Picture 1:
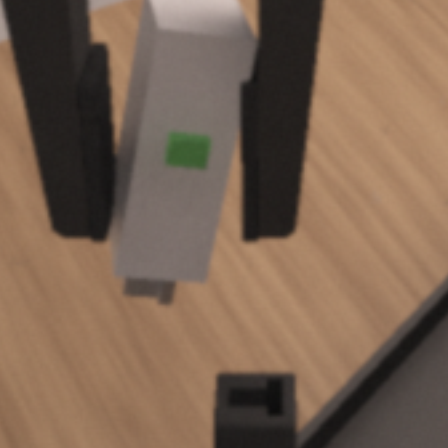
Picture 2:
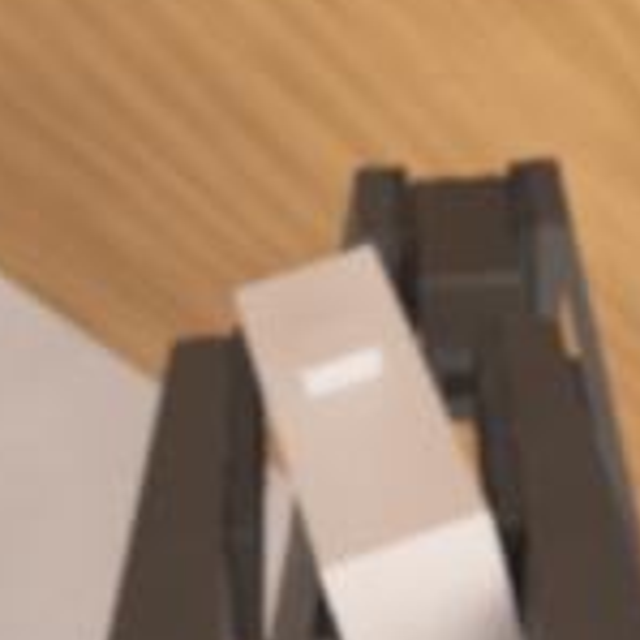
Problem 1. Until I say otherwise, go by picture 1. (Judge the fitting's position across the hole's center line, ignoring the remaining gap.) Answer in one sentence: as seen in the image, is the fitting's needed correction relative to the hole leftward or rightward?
Its needed correction is rightward.

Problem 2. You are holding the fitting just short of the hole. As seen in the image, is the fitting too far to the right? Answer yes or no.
No

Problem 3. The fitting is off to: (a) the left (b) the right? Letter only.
a

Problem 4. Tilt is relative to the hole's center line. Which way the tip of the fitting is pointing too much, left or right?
It points too much to the left.

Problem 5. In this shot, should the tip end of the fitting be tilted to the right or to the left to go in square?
It should be tilted to the right.

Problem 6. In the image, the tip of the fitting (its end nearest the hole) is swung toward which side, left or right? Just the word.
left

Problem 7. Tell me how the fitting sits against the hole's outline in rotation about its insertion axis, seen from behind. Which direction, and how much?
Counterclockwise, 10 degrees

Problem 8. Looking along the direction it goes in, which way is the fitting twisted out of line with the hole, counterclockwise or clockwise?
It's twisted 10° counterclockwise out of line.

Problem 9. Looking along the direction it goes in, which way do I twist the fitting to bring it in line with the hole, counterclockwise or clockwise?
Twist it 10° clockwise.

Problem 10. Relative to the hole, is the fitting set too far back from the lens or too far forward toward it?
Too far back from the lens, 15 mm.

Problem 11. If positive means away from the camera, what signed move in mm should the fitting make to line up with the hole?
-15 mm

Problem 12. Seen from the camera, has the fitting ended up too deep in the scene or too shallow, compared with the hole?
Too deep

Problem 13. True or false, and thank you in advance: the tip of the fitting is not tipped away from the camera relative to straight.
True
